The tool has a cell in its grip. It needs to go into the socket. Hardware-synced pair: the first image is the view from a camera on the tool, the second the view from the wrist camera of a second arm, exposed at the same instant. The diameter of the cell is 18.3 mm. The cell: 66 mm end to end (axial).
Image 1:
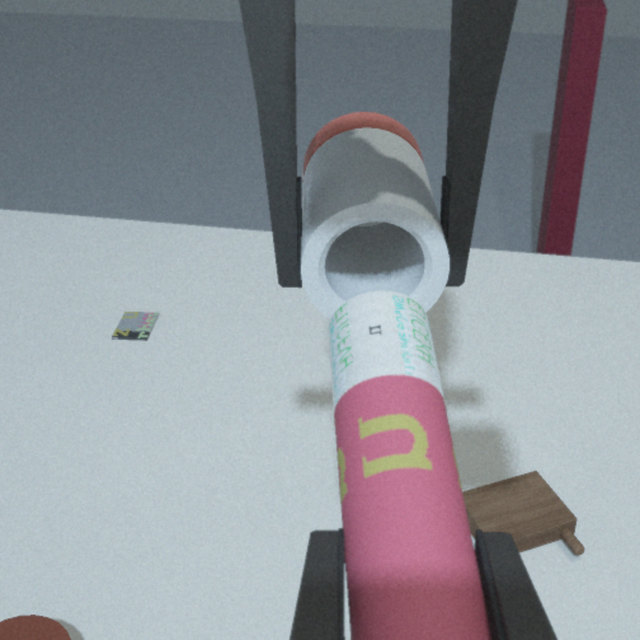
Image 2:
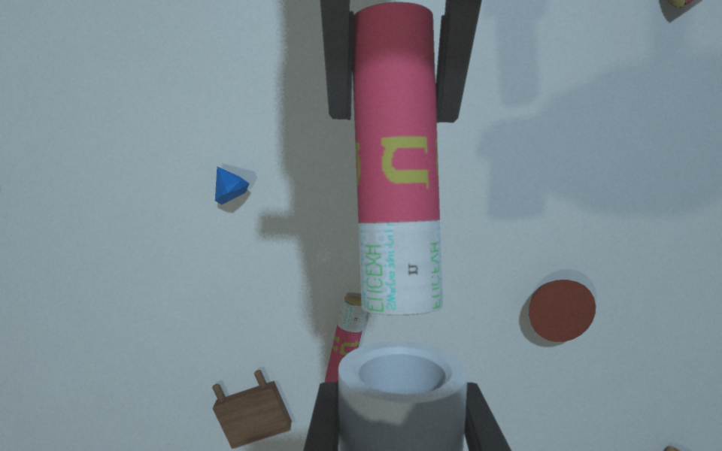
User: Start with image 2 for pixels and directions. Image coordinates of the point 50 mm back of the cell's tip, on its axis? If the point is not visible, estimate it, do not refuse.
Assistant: [394, 85]
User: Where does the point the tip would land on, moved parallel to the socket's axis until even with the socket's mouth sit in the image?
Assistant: [401, 358]
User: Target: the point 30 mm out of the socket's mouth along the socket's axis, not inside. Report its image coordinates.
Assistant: [405, 237]
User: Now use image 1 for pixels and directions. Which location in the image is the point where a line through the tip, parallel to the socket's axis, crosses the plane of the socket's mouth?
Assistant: [373, 290]
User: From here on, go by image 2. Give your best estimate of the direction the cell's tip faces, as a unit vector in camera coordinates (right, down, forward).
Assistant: [0.04, 1.00, 0.03]
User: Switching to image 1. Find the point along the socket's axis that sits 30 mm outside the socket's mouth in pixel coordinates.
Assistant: [386, 364]
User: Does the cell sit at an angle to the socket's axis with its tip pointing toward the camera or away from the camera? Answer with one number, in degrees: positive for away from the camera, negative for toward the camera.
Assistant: -11
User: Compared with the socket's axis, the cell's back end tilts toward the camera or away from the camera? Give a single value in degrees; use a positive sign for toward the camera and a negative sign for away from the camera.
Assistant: -11
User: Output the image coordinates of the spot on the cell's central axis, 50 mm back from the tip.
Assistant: [413, 583]
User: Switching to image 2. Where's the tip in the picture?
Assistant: [402, 308]
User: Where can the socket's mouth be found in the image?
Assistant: [402, 368]
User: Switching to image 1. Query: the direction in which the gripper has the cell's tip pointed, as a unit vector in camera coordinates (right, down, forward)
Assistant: [-0.06, -0.66, 0.75]
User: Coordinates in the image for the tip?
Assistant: [377, 326]
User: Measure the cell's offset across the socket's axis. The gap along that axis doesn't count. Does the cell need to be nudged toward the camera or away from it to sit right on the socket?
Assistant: Toward it
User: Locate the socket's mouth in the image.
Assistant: [375, 269]
